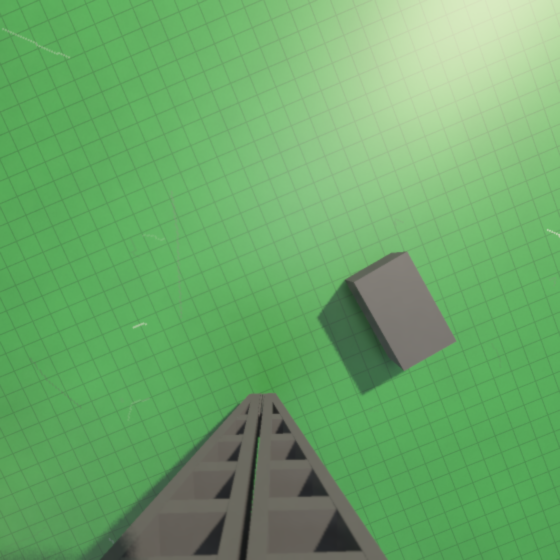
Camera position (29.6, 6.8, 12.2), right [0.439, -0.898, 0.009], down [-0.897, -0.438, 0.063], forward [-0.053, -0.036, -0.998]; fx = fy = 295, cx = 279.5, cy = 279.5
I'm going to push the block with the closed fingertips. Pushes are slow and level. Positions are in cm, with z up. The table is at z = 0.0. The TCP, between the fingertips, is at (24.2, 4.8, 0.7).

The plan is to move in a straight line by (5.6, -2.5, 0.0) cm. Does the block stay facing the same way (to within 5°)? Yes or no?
No
